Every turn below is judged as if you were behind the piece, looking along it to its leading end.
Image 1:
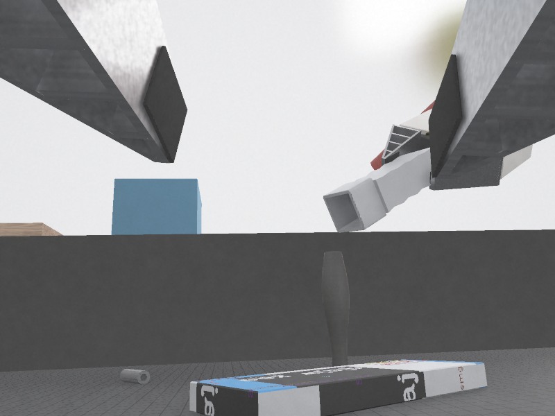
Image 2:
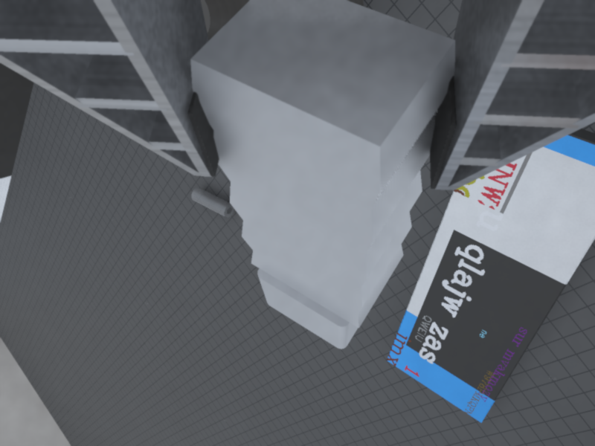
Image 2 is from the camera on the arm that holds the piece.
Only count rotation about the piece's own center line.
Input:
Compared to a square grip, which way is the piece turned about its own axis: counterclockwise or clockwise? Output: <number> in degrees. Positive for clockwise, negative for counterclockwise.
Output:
27
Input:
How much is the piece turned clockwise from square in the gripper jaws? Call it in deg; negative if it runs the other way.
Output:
27
